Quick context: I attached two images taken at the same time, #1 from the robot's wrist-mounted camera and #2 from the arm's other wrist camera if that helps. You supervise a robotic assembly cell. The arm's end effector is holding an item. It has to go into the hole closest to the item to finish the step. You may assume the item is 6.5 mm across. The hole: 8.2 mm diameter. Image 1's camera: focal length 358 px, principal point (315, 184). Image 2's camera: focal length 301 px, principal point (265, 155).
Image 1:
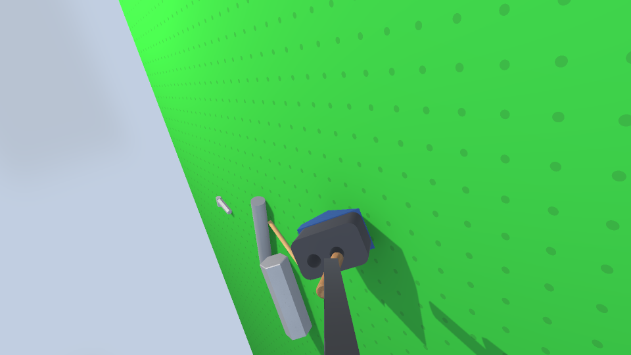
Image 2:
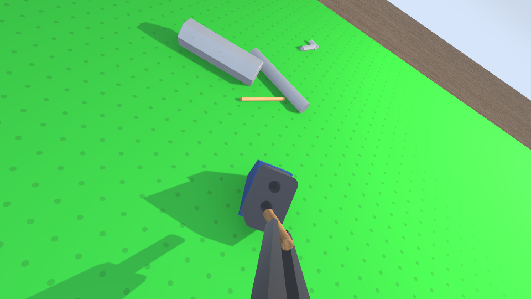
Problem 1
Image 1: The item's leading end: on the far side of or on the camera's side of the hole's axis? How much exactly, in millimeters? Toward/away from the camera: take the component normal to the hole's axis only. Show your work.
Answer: Image 1: tip at (337, 257), hole at (336, 253)
Image 2: tip at (268, 213), hole at (266, 206)
Let g be the gap along the axis, d the offset away from image 1's camera, and s the offset to the right in image 1
s ≈ 1.1 mm
In image 1 it looks 1.8 mm out along the axis: 0.41 g + 0.91 d - 0.01 s = 1.8
In image 2 it looks 4.0 mm out along the axis: 0.33 g - 0.94 d - 0.12 s = 4.0
Solving: g = 8.0 mm, d = -1.6 mm
=> 1.6 mm to the camera's side
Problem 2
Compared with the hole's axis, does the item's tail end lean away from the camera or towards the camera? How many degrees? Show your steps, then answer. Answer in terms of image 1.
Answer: Tip at (337, 257)
30 mm back along its center line: (328, 279)
If it were straight, that would be at (327, 284)
The difference has a component of 4.5 px towards the camera
At about 2.02 px/mm, that's 4.5 / 2.02 = 2.2 mm
Its tail end leans asin(2.2 / 30) = 4° that way, so its tip points away from the camera
=> 4° towards
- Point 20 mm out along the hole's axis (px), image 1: (330, 269)
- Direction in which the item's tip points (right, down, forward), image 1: [0.19, -0.13, 0.97]
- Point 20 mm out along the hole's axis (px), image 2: (272, 216)
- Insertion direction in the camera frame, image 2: [-0.18, -0.12, 0.98]
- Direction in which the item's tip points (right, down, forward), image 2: [-0.22, -0.18, 0.96]
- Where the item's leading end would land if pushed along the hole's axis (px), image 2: (265, 209)
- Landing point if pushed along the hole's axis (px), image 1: (339, 252)
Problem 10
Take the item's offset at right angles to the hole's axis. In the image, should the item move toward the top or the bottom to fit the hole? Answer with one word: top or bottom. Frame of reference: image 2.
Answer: top
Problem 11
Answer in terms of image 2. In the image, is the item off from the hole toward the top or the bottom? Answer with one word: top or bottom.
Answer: bottom
